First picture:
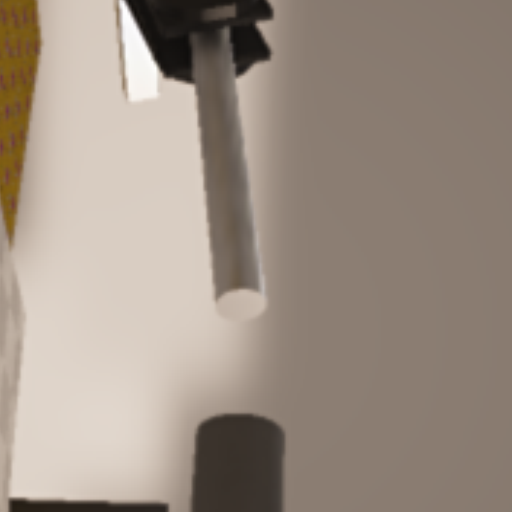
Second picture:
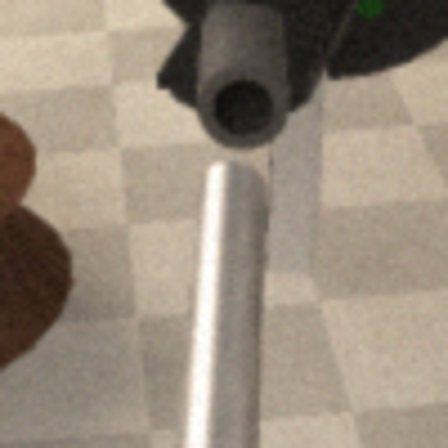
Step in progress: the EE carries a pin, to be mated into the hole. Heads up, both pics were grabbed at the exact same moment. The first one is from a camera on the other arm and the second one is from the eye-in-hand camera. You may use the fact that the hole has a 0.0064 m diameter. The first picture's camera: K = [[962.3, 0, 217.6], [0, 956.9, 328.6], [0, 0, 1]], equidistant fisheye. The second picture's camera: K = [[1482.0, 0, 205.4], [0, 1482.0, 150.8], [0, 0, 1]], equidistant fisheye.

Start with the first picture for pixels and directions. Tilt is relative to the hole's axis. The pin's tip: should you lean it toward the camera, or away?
away

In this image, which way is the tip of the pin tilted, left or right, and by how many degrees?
Right, 7 degrees

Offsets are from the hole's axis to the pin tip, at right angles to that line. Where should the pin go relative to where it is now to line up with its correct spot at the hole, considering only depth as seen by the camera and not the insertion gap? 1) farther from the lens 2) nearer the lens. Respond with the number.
2

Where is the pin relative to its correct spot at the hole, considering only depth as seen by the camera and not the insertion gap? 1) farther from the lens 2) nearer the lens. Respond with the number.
1

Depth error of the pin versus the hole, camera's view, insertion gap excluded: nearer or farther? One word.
farther
